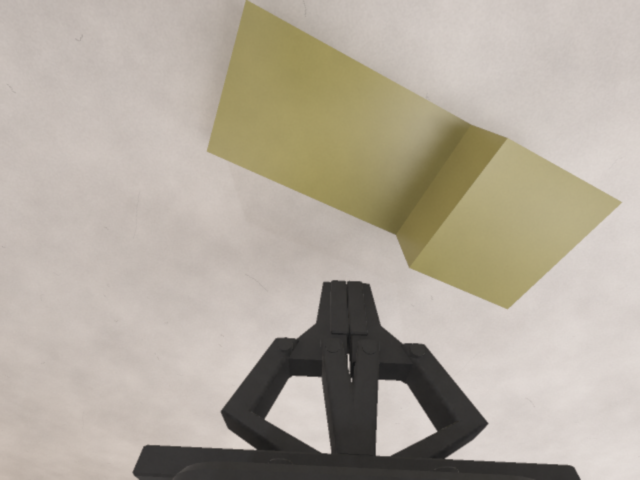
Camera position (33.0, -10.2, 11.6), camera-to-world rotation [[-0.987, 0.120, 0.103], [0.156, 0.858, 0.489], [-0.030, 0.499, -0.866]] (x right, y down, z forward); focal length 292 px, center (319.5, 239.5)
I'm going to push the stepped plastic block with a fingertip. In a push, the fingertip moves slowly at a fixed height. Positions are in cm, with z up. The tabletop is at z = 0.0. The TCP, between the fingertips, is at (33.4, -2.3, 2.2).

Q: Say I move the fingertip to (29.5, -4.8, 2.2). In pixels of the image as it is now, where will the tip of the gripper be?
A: (445, 228)

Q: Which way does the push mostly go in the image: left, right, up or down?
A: right

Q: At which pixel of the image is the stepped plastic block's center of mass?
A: (417, 178)

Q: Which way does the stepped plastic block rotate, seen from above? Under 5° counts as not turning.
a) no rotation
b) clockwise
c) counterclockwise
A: c

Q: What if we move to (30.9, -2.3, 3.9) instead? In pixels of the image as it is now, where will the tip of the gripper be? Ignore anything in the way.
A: (417, 315)

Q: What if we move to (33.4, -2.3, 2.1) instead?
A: (345, 290)

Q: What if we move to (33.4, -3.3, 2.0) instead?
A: (343, 268)
